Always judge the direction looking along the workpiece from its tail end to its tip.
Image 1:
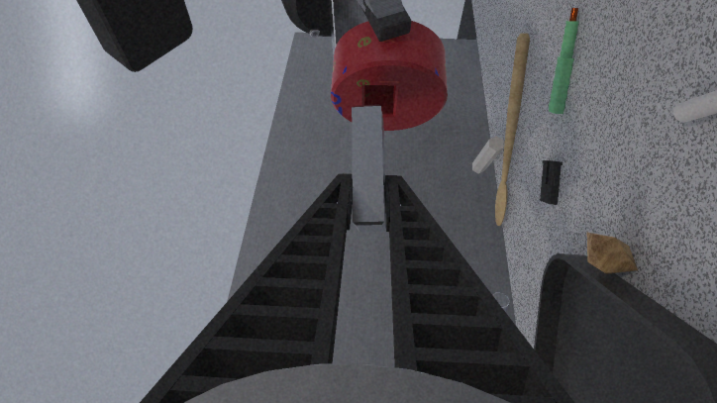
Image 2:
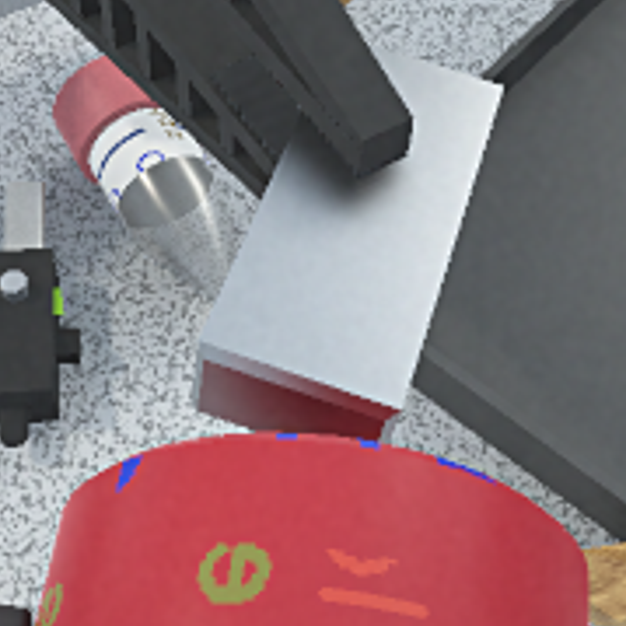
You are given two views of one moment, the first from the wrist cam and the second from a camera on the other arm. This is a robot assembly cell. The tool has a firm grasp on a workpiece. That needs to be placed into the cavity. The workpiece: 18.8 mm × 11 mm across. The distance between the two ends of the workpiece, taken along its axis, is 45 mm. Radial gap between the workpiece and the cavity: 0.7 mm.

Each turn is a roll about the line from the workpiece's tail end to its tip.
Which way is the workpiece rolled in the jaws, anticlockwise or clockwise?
anticlockwise
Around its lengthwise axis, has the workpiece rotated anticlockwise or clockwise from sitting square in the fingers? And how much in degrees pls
anticlockwise, 5°
